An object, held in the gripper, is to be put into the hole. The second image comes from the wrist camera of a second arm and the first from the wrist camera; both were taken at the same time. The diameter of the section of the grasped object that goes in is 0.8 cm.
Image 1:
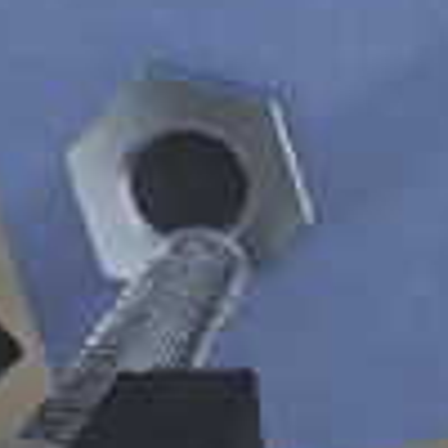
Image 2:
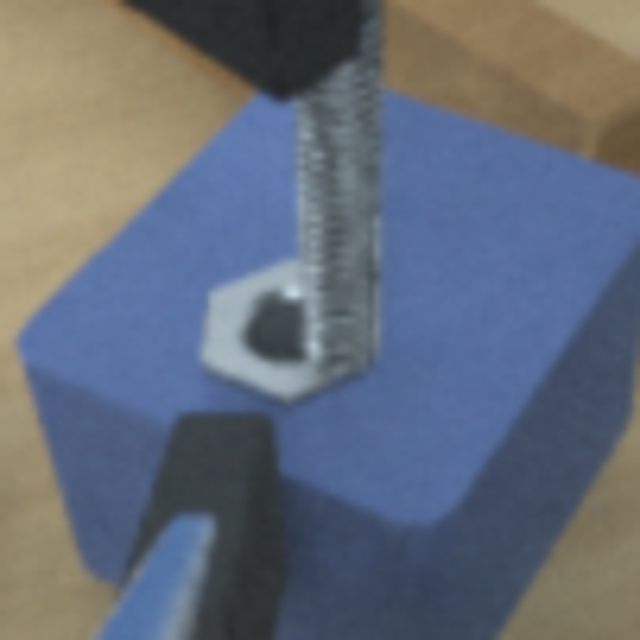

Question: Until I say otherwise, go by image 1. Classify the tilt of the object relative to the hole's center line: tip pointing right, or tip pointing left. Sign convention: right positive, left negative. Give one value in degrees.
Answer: 0

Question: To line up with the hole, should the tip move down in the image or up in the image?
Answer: Up

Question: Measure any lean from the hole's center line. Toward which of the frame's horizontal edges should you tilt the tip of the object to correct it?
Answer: Toward the bottom edge

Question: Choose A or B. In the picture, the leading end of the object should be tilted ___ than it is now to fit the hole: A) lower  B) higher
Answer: A

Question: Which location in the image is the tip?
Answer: (201, 271)

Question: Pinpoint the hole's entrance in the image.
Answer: (186, 189)

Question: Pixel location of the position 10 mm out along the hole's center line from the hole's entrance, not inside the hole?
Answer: (154, 222)

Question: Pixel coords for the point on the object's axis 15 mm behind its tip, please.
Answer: (155, 338)

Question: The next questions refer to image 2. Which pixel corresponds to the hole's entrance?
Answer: (290, 325)

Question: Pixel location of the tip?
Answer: (341, 350)

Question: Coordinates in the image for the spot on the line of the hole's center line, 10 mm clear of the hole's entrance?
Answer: (282, 254)

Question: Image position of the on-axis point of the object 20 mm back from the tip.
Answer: (339, 206)

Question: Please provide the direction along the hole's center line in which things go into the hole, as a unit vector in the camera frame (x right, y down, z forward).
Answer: [-0.03, 0.65, 0.76]

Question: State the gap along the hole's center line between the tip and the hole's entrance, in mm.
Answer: 0.3

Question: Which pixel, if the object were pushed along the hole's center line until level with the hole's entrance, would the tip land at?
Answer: (341, 352)

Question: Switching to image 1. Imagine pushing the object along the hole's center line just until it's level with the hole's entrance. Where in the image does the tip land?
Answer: (202, 269)

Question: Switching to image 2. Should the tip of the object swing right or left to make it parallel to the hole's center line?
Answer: Right

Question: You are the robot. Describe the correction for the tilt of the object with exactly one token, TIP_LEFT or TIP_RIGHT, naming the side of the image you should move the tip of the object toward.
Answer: TIP_RIGHT
